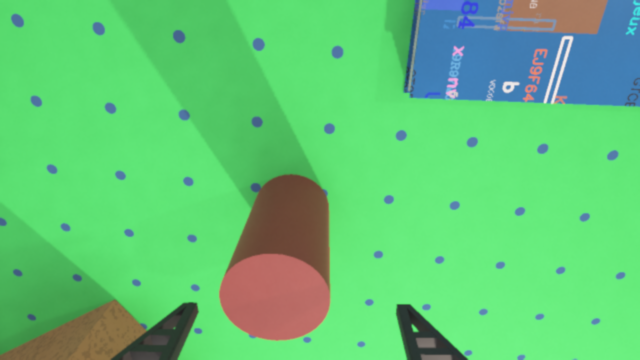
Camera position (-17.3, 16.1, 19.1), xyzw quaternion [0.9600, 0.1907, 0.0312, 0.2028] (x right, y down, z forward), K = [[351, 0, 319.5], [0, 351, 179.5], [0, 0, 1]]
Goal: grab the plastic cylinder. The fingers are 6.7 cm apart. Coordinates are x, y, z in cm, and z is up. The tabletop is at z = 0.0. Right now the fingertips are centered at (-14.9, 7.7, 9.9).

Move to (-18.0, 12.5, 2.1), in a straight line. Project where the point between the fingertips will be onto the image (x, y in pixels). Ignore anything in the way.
(284, 97)

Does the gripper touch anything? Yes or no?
No

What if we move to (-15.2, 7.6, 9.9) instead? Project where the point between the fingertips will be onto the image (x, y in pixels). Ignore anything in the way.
(288, 308)

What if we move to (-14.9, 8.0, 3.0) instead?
(309, 205)
